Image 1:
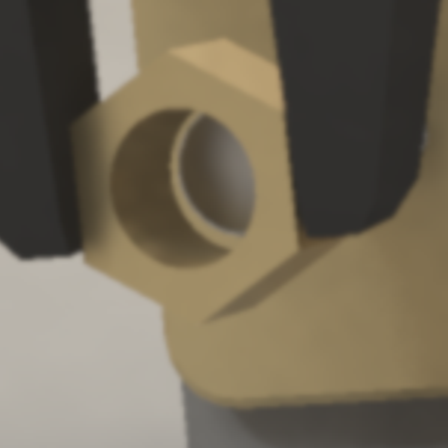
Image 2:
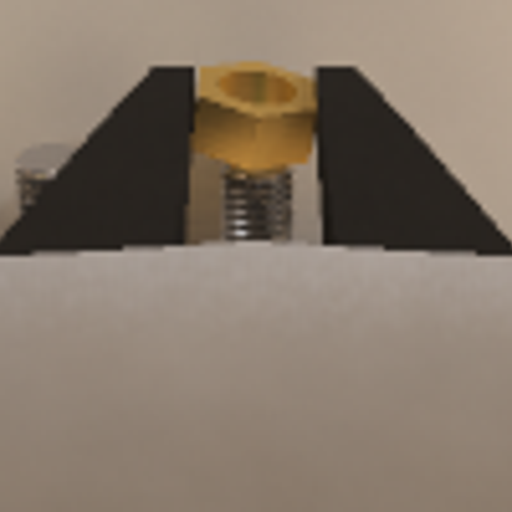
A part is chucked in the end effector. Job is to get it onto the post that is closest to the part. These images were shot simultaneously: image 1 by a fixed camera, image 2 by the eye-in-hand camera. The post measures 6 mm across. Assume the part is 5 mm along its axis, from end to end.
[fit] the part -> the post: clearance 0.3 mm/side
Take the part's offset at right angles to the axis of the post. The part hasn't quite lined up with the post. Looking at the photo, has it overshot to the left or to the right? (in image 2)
It has overshot to the left.
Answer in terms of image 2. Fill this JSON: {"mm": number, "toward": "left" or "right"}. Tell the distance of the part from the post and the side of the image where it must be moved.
{"mm": 0.6, "toward": "right"}
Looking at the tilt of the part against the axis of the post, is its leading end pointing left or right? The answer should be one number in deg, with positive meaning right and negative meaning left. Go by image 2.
-7
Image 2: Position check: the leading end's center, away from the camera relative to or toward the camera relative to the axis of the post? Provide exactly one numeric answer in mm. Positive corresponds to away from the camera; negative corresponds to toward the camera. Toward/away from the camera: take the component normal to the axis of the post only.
0.1
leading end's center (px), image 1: [242, 172]
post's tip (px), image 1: [241, 167]
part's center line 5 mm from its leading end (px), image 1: [183, 188]
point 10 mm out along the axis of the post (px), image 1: [151, 197]
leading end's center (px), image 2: [250, 143]
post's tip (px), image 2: [257, 161]
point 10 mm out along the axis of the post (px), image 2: [257, 50]
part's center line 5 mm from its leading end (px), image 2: [257, 88]
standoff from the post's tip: 1.6 mm
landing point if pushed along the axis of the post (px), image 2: [250, 160]
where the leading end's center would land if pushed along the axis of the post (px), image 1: [256, 168]
